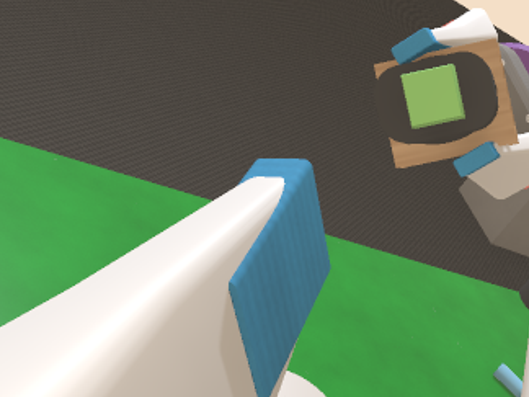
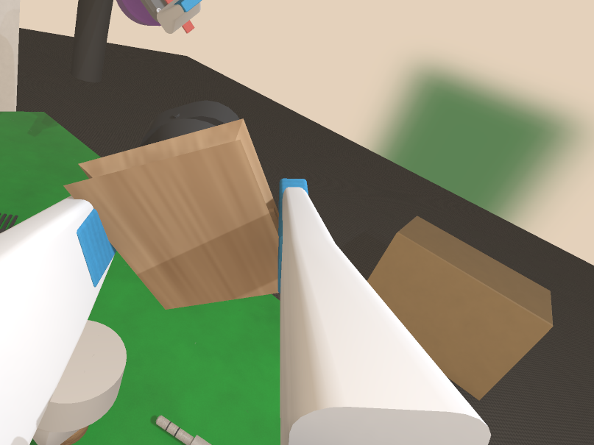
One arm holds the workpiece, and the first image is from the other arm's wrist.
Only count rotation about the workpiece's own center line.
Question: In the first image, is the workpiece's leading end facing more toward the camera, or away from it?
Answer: toward
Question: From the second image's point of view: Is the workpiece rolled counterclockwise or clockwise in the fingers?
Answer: counterclockwise
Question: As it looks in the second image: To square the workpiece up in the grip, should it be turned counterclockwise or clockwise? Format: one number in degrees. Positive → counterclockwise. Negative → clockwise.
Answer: -17
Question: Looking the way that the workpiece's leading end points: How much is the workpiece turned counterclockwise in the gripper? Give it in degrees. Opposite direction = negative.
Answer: 17
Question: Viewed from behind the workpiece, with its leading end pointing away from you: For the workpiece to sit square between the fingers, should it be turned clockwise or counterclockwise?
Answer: clockwise
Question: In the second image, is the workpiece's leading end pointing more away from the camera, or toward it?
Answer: away
